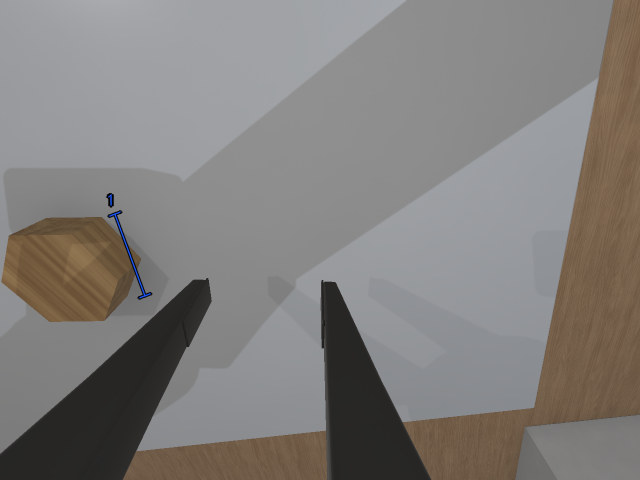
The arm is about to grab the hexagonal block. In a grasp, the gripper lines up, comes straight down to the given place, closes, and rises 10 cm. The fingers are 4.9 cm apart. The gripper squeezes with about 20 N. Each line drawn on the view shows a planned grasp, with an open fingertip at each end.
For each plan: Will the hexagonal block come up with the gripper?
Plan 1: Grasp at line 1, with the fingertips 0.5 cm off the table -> No
